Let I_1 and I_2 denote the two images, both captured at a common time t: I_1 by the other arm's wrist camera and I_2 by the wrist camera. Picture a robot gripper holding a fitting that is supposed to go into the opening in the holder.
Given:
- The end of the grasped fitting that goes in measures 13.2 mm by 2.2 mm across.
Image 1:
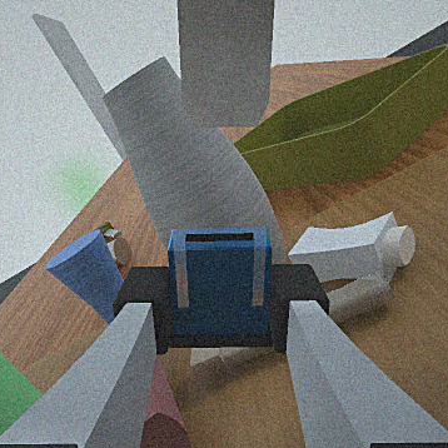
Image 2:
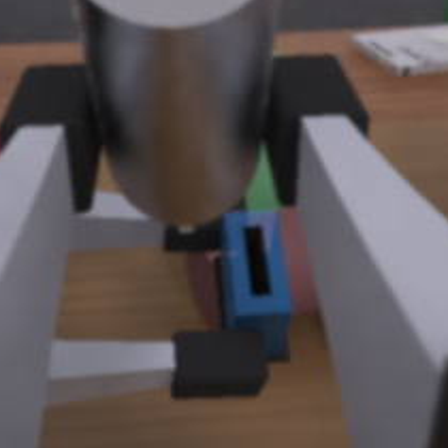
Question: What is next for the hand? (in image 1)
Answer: Twist the fitting 2.1° counterclockwise, as seen from its rear end. Shift the fitting 1 mm left and 14 mm farther from the camera. Then guide it straight in.
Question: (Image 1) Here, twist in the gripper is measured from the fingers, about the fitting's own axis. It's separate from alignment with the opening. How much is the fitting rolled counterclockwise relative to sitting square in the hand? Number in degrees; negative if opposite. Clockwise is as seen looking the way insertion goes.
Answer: 0.0
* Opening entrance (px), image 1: (219,237)
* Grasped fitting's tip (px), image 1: (225,126)
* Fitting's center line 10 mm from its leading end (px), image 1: (225,52)
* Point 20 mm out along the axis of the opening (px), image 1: (218,141)
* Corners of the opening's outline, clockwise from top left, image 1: (186,234), (253,232), (254,240), (184,241)
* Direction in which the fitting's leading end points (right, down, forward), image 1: [0.02, 0.82, 0.57]
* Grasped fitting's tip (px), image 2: (185,205)
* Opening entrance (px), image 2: (256,259)
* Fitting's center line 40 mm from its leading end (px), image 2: (178,41)
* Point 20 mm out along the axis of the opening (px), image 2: (264,209)
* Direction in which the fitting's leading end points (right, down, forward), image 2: [0.05, 0.56, 0.83]
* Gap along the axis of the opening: 25 mm
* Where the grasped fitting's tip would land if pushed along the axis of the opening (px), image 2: (188,269)
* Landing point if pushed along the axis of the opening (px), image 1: (225,266)
